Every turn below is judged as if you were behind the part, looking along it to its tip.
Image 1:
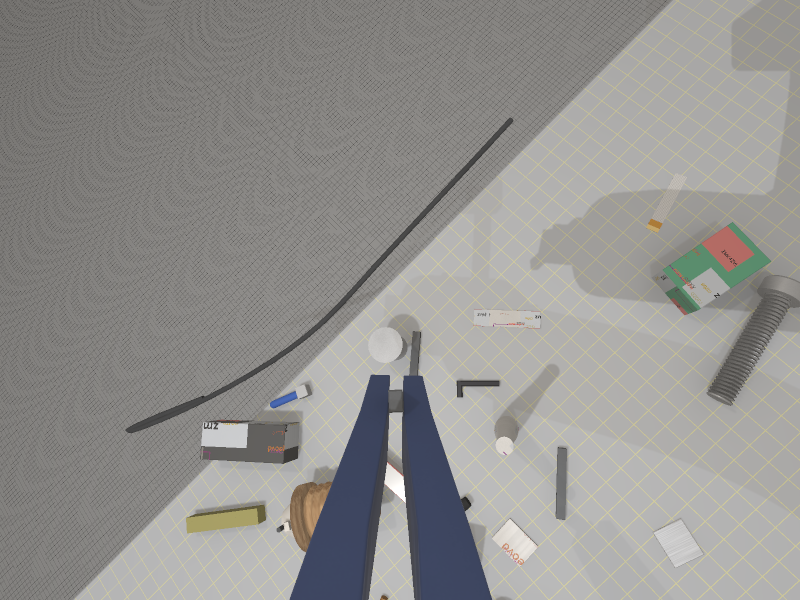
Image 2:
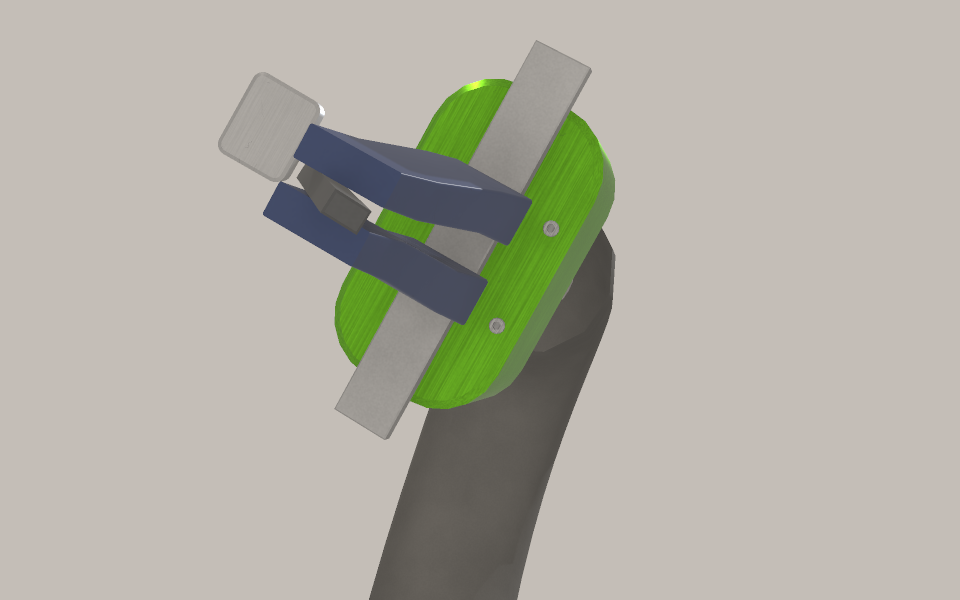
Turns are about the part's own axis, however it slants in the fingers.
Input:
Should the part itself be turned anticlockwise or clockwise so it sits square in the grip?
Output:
Clockwise
